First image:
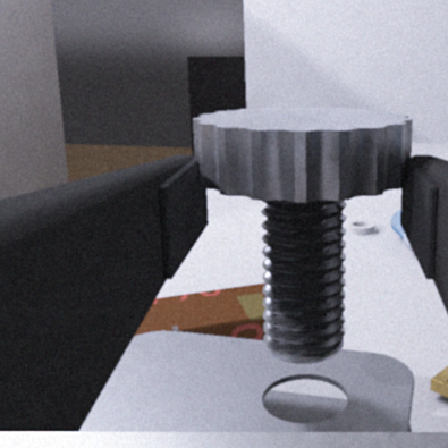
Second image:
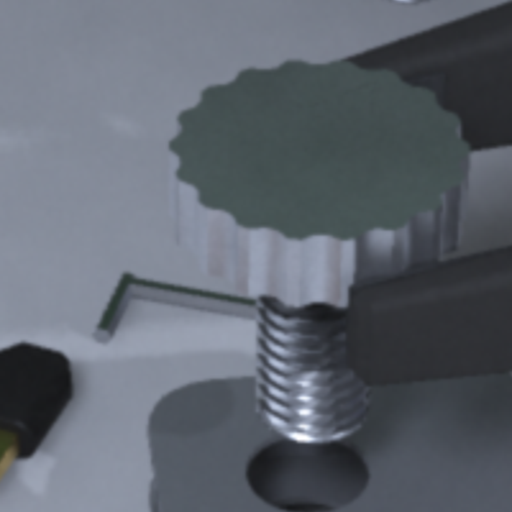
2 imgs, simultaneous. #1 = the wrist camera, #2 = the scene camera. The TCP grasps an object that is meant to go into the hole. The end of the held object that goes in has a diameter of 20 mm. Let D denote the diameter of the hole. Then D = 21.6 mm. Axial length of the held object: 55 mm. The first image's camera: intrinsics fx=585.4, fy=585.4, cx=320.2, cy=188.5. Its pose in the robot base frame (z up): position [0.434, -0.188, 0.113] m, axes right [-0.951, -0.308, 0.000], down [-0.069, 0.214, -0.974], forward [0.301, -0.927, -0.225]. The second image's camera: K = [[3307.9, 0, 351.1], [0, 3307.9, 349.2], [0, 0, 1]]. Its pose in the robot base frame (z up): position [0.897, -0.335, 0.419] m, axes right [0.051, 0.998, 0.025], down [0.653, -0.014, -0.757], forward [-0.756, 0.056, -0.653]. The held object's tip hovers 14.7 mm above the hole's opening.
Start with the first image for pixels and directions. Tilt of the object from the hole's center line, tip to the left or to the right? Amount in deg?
0 deg
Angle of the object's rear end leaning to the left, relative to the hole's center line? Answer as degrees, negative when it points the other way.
0
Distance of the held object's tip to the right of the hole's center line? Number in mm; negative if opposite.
0.0
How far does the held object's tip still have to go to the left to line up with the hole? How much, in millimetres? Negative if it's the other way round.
0.0
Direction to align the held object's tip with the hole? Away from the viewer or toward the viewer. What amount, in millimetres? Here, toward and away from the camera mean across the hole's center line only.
0.6 mm away
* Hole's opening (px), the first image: (305, 397)
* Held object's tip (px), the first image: (304, 344)
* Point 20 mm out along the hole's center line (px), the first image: (304, 323)
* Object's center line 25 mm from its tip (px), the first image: (304, 246)
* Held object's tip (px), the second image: (312, 407)
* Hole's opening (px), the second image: (307, 471)
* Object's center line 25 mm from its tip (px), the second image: (315, 293)
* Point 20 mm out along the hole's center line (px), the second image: (309, 384)
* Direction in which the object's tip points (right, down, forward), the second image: [-0.03, 0.76, 0.65]
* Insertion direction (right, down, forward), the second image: [-0.03, 0.76, 0.65]
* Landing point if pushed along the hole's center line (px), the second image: (311, 470)
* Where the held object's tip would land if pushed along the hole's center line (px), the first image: (304, 398)
